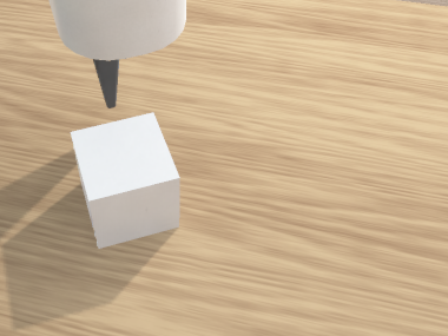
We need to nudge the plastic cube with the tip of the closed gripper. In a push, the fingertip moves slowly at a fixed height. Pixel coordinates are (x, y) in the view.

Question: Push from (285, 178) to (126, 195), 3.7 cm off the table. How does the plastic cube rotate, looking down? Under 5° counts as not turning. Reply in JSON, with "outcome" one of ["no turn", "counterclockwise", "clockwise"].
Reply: {"outcome": "clockwise"}
